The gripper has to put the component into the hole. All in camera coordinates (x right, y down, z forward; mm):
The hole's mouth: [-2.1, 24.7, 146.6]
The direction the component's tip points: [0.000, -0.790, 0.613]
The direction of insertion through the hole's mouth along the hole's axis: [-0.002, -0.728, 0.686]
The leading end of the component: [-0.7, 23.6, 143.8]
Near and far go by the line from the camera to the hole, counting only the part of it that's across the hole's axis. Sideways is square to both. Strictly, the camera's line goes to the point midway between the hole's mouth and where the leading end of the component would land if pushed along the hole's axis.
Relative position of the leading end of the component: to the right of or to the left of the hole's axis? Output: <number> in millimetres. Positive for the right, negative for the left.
+1

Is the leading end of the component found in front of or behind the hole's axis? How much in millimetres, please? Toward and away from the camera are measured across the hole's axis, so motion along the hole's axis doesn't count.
In front, 3 mm

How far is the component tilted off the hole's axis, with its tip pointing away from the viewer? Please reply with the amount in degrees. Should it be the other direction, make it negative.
-5
